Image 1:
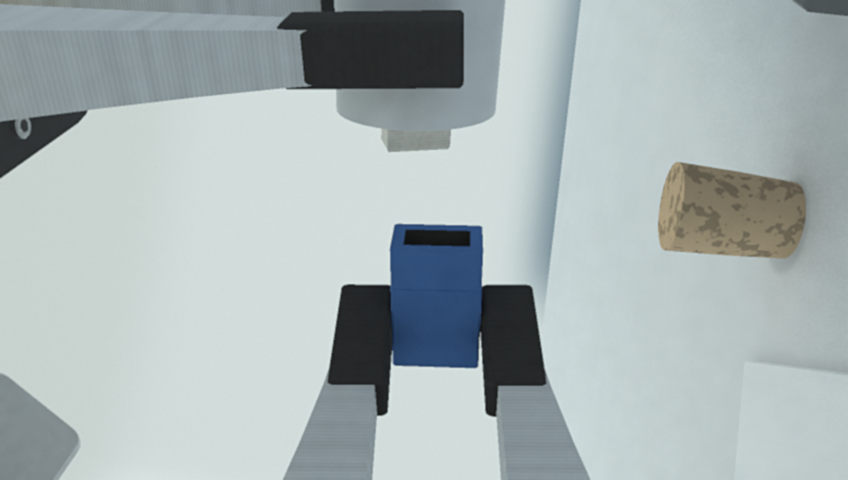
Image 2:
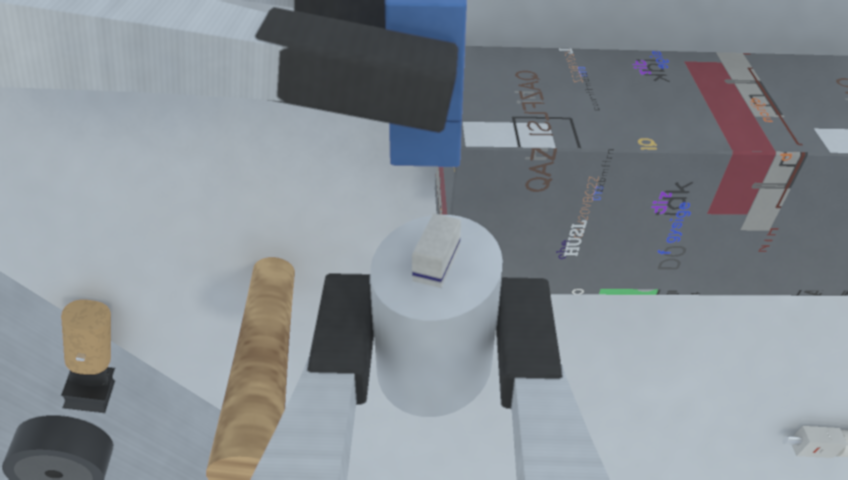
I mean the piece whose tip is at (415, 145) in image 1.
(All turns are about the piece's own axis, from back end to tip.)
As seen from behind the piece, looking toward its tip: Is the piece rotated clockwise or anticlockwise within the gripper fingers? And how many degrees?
anticlockwise, 17.2°

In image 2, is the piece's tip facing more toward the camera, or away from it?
toward

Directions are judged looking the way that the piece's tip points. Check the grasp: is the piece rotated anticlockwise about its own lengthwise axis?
yes

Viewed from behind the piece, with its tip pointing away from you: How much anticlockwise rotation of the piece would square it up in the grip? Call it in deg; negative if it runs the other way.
-17.2

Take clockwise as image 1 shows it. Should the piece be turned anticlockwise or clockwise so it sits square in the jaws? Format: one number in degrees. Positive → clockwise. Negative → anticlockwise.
+17.2
